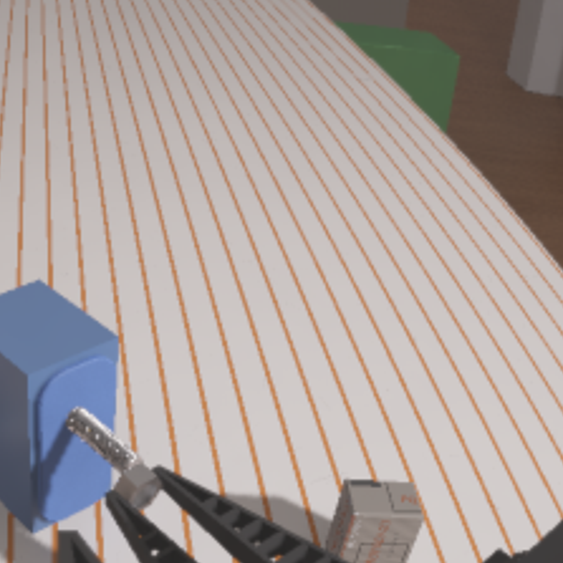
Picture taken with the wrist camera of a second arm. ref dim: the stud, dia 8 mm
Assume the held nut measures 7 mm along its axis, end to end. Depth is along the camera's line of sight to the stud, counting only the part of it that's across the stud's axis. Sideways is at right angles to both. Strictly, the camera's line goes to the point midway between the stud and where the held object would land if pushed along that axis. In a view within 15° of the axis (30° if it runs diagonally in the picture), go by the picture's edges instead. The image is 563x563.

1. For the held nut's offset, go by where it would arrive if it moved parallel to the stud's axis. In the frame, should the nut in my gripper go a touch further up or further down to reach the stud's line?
up
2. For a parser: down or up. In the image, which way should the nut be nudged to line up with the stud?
up
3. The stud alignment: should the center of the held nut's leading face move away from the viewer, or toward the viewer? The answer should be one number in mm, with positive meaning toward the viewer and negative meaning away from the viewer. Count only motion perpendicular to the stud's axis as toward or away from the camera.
-3.1
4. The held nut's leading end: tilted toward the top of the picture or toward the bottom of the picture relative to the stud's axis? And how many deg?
up, 3°
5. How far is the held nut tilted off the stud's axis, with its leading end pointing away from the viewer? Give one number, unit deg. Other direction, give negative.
-5
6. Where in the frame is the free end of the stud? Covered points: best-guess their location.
[134, 468]
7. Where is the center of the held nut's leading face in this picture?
[129, 481]
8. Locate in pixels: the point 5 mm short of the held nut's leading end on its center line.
[140, 492]
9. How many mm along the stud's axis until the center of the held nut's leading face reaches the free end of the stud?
3.9 mm
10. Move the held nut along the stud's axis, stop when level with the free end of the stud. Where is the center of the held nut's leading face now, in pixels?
[121, 474]
